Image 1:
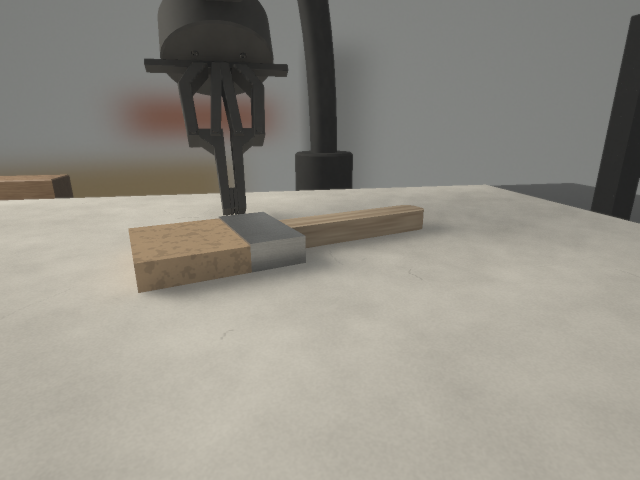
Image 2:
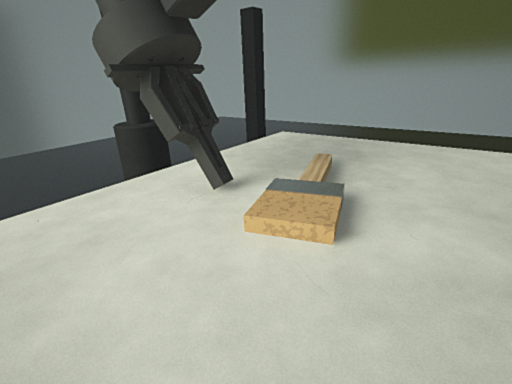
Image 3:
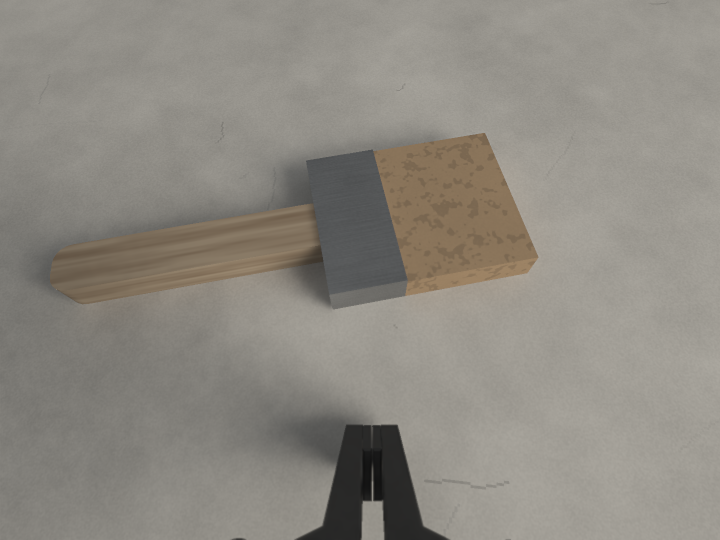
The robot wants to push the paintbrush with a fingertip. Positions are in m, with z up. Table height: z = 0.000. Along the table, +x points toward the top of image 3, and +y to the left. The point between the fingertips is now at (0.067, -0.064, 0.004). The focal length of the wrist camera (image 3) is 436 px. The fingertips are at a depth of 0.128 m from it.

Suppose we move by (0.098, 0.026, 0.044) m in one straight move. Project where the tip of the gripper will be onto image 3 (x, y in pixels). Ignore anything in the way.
(284, 91)

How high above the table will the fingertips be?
0.048 m

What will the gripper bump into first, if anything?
Nothing
